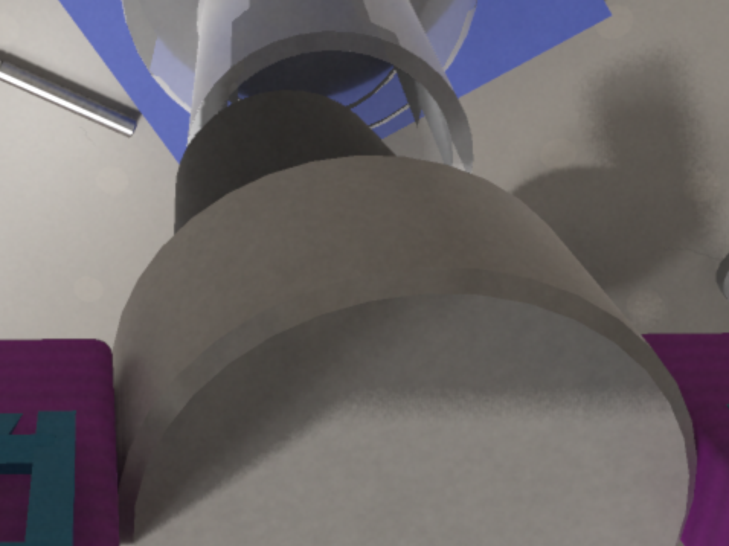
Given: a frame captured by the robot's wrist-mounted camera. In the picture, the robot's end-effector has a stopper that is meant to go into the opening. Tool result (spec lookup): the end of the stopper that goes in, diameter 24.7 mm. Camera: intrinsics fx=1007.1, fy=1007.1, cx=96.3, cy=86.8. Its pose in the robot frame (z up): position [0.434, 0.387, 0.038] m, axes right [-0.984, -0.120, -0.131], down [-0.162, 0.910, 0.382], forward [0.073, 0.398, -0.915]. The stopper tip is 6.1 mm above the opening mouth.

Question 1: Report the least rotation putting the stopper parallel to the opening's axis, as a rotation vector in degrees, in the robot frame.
[-2, 8, 0]
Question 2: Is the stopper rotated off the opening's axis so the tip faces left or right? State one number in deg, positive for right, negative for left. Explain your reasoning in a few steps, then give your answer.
Tip at (280, 187)
30 mm back along its center line: (354, 384)
If it were straight, that would be at (295, 385)
The difference has a component of 59.0 px right
At about 14.27 px/mm, that's 59.0 / 14.27 = 4.1 mm
Its tail end leans asin(4.1 / 30) = 8° that way, so its tip points left
=> -8
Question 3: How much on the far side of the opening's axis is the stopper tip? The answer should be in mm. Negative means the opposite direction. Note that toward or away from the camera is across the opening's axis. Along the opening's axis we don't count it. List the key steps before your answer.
Tip at (280, 187), opening at (326, 163)
Gap along the axis ≈ 6.1 mm
Pushed straight in, it lands at (278, 159)
Its miss has a component of 9.3 px towards the camera
Scale that way ≈ 8.61 px/mm
Offset = 9.3 / 8.61 = 1.1 mm
=> -1.1
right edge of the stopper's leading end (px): (385, 169)
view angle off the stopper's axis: 30°
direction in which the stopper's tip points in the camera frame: [-0.01, -0.38, 0.93]
